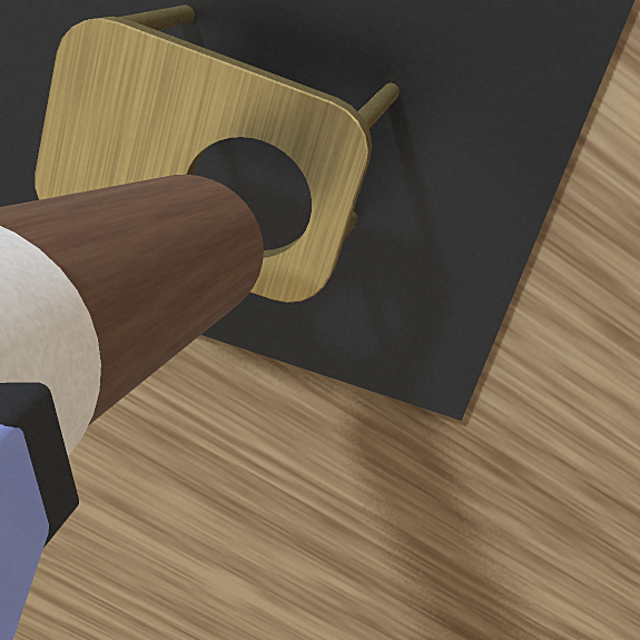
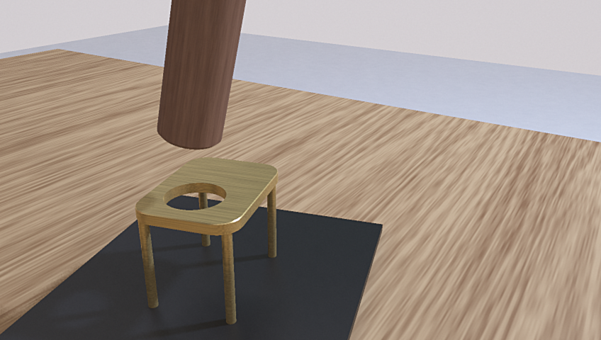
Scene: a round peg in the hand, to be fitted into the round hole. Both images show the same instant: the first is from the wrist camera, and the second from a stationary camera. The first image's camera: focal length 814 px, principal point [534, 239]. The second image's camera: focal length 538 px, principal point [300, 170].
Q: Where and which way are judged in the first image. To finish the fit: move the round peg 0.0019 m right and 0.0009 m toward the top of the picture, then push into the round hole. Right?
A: Not yet. Tilt the round peg's back end 5 degrees left and 12 degrees toward the bottom of the picture, pivoting on its tip. Then make that move, and push it straight in.

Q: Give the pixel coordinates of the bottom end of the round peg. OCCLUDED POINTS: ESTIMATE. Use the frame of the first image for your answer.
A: [190, 247]

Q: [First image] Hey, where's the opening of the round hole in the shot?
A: [248, 199]

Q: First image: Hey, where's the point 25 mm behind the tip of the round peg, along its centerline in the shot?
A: [143, 268]

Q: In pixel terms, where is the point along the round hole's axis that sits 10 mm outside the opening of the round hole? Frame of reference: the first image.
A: [233, 212]

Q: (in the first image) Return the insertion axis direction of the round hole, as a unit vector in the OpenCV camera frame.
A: [0.00, -0.35, 0.94]

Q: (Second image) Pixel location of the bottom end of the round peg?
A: [189, 136]

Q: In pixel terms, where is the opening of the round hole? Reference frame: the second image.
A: [195, 195]

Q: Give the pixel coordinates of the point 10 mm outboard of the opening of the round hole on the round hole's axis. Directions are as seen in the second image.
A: [193, 177]

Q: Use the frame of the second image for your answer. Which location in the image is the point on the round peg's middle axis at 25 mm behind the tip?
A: [196, 87]

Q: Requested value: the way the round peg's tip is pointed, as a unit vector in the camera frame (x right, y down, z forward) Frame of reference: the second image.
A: [-0.22, 0.87, 0.45]

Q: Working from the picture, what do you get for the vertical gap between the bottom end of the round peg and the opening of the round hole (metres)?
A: 0.0303

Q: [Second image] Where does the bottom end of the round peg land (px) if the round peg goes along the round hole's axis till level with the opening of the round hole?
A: [193, 194]

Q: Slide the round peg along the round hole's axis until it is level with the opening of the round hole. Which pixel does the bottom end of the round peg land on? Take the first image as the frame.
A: [240, 202]
